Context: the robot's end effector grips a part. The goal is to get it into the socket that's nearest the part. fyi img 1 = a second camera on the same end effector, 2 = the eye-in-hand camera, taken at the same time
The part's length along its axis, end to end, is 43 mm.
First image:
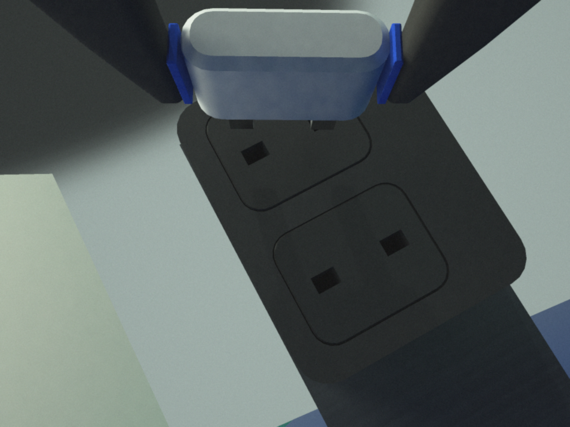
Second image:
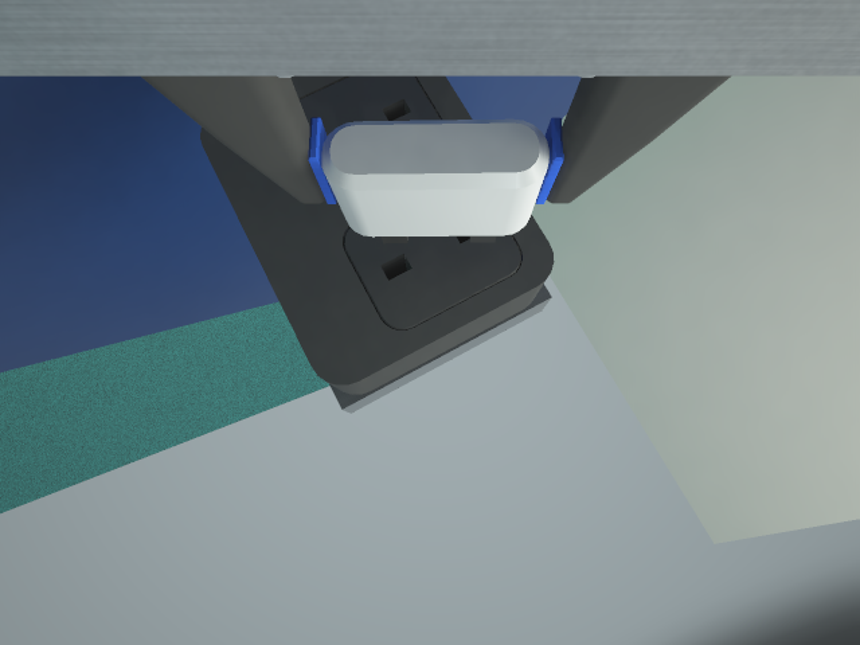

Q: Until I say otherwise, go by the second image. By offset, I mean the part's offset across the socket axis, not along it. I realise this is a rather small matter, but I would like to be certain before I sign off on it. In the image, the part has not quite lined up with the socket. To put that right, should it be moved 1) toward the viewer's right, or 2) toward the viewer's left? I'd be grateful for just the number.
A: 2
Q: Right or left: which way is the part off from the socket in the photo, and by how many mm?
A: Right, 1.8 mm
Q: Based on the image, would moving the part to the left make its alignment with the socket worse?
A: No
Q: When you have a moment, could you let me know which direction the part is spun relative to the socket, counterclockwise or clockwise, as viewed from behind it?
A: Clockwise
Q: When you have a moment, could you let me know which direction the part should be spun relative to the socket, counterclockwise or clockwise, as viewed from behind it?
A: Counterclockwise
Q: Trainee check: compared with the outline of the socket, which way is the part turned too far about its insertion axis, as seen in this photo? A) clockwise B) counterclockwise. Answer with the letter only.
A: A
